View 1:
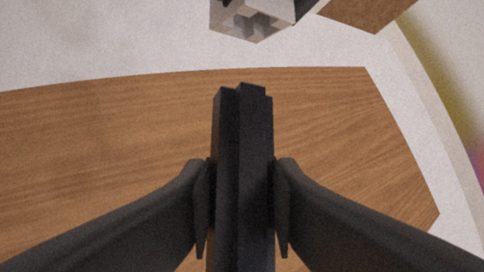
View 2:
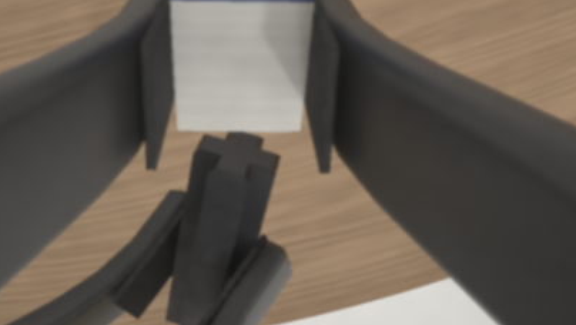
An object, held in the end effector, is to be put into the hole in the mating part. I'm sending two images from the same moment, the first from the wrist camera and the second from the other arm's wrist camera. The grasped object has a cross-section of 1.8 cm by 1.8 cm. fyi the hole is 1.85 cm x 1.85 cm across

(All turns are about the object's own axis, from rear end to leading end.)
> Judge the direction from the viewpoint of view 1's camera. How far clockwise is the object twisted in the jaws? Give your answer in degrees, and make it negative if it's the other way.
+21
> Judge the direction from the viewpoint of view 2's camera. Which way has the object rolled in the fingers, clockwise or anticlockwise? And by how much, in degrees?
anticlockwise, 21 degrees
